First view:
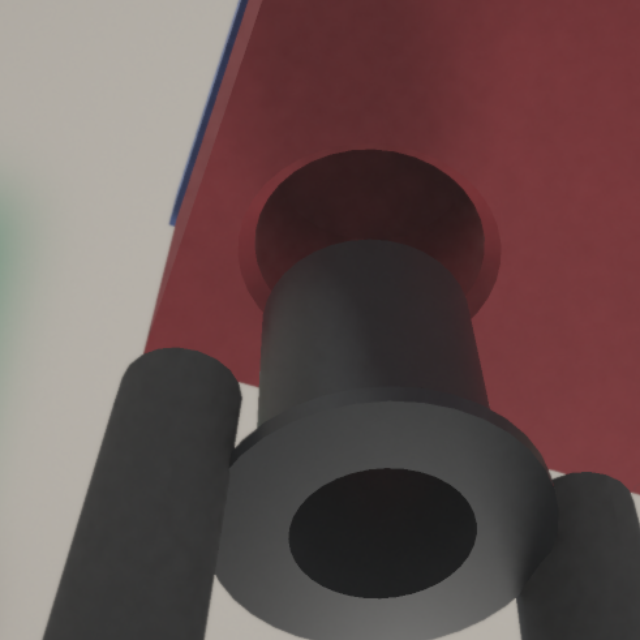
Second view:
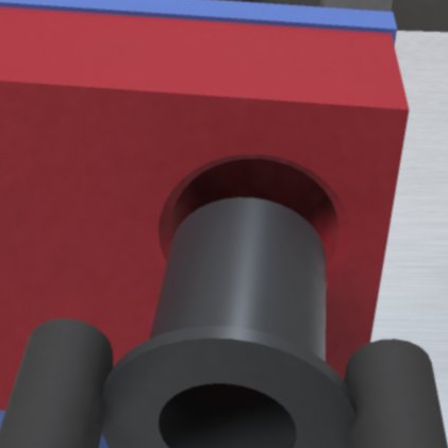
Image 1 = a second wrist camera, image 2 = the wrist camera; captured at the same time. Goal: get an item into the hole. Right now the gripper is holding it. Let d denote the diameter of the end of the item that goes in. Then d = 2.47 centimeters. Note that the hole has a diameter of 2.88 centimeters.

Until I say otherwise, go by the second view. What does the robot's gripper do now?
Swing the item's back end 5° toward the camera, pivoting on its leading end. Shift the item 3 mm away from the camera. Then slide it straight in.
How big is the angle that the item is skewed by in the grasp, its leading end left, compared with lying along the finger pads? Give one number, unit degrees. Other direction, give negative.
-3
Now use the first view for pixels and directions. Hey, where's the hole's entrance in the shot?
(369, 259)
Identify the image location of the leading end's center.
(366, 329)
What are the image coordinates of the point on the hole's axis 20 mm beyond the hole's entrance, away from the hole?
(368, 367)
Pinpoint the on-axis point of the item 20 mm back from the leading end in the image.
(375, 442)
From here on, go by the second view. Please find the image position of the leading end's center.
(247, 260)
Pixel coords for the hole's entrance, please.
(254, 237)
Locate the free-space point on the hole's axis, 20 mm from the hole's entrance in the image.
(248, 313)
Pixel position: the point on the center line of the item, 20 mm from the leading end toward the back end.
(236, 353)
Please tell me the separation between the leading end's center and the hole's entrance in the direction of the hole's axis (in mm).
10
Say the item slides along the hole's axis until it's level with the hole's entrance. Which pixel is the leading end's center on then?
(250, 224)
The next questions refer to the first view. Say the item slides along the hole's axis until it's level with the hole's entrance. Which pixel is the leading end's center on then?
(367, 276)
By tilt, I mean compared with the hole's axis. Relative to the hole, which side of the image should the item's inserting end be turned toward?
Right
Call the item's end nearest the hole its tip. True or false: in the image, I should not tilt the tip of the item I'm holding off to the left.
True
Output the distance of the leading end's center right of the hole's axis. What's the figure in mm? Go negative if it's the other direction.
0
